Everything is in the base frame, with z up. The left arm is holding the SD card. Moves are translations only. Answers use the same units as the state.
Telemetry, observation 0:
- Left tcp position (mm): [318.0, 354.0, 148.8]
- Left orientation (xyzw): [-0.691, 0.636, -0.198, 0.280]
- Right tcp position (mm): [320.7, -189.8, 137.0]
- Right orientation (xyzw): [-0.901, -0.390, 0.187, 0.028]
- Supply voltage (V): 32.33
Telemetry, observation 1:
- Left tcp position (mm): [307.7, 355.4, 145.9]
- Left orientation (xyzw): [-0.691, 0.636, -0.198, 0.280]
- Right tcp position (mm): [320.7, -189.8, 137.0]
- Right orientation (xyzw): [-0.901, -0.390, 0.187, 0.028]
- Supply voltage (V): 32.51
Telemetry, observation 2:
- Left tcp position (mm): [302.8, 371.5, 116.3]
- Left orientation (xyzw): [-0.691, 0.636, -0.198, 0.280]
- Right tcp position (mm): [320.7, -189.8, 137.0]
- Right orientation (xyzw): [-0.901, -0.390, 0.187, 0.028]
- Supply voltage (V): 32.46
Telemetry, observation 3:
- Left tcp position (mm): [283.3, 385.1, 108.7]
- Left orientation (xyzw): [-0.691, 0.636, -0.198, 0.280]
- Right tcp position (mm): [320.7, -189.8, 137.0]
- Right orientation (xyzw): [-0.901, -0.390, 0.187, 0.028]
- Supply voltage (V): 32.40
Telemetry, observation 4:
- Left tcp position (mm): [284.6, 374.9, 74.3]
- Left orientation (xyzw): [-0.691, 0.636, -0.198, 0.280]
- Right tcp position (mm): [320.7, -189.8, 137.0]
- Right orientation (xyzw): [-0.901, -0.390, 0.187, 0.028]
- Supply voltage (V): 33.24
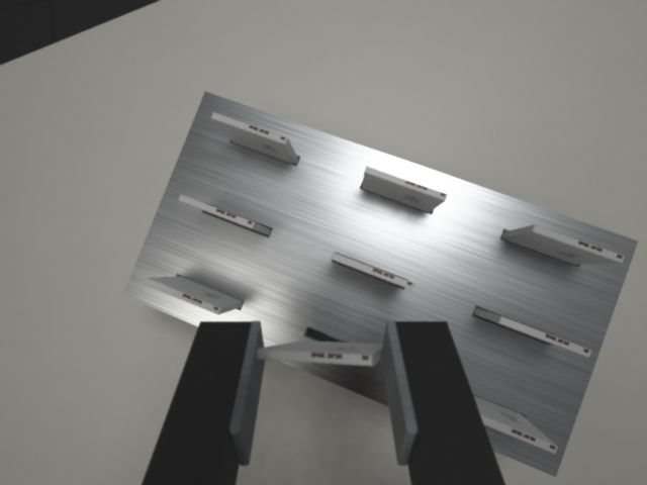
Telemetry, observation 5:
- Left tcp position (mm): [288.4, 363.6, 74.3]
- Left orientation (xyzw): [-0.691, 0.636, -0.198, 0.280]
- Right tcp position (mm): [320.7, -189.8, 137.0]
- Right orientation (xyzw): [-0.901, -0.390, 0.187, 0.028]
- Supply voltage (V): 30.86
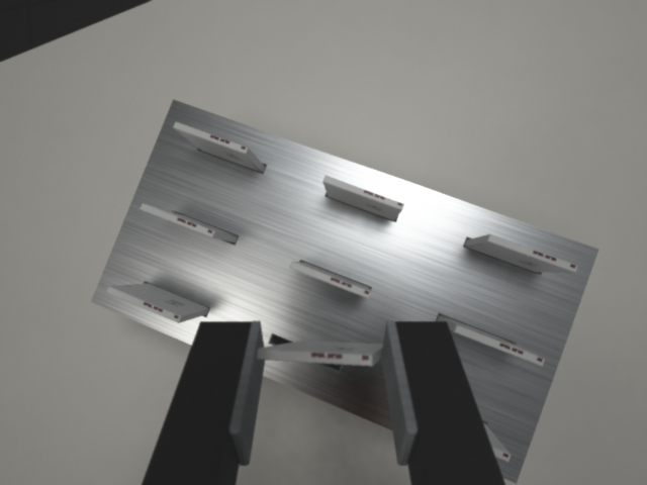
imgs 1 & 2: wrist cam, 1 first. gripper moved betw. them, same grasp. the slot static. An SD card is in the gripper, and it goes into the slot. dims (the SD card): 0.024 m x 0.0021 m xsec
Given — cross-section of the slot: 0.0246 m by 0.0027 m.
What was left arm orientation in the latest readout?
[-0.691, 0.636, -0.198, 0.280]
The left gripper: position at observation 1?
[307.7, 355.4, 145.9]
